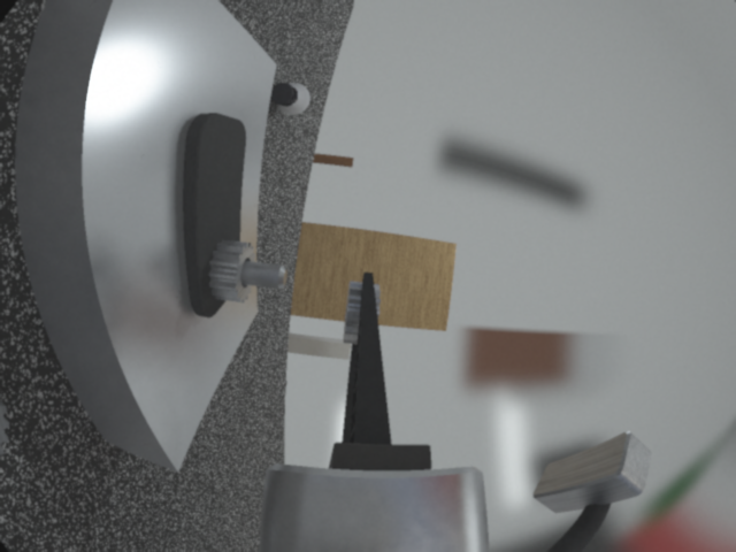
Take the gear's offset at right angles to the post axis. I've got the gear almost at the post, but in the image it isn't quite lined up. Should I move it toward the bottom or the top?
top
